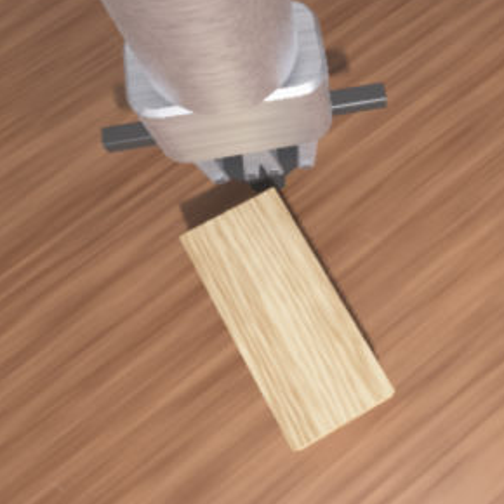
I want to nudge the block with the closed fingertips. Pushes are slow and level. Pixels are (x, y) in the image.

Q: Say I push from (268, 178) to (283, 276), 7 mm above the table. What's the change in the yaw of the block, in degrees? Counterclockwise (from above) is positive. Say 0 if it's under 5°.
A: 0
